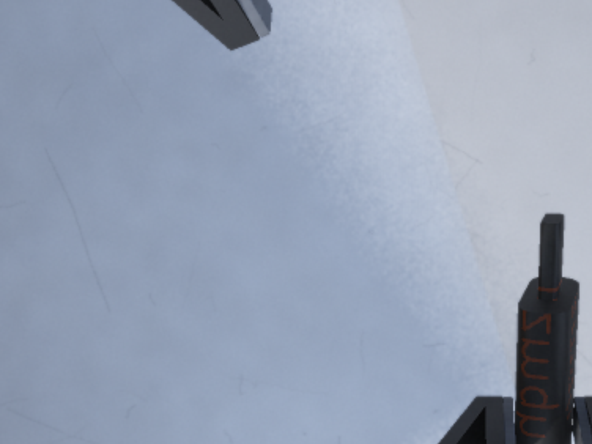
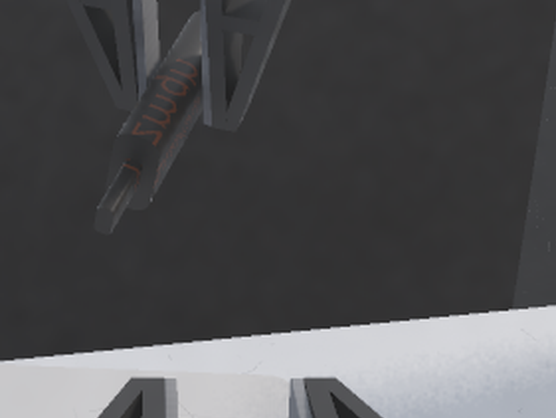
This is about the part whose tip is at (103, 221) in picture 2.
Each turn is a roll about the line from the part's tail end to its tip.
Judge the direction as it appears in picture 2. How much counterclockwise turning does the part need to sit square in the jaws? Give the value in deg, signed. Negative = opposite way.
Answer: +12.8

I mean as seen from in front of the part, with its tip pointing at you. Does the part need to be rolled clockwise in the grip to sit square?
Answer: No
